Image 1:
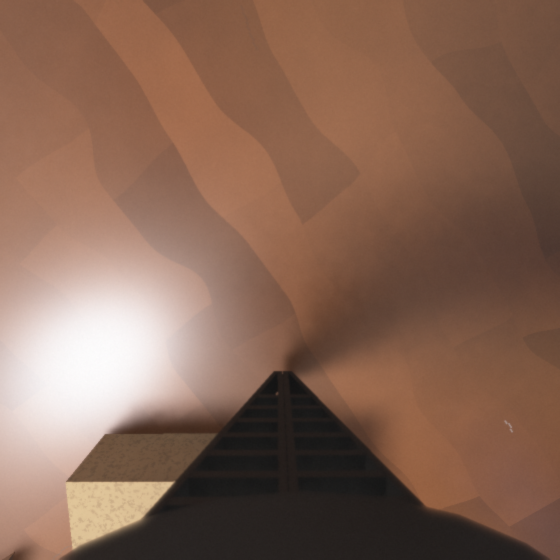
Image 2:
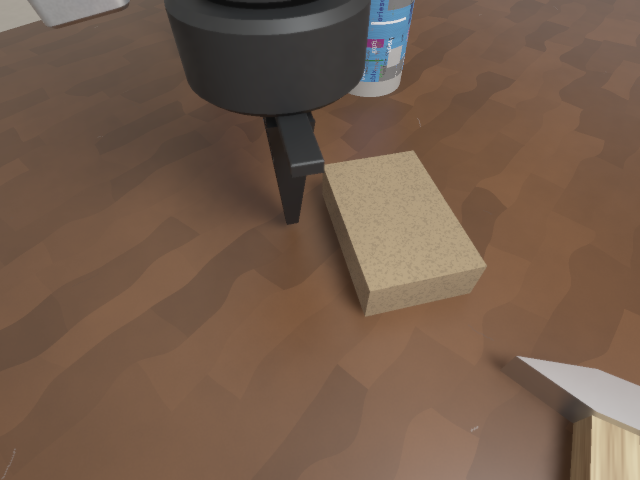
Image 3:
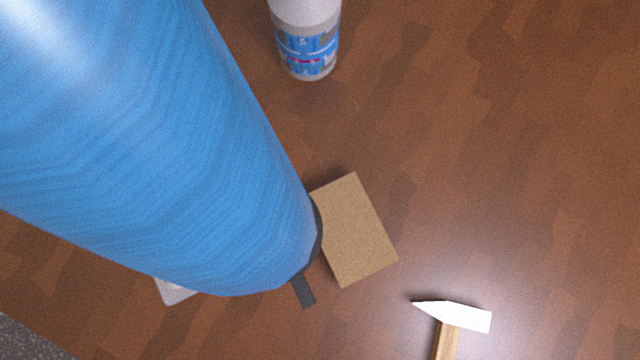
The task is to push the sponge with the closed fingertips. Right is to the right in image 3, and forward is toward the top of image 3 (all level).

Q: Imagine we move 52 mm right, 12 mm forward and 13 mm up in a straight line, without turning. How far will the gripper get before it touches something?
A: About 24 mm
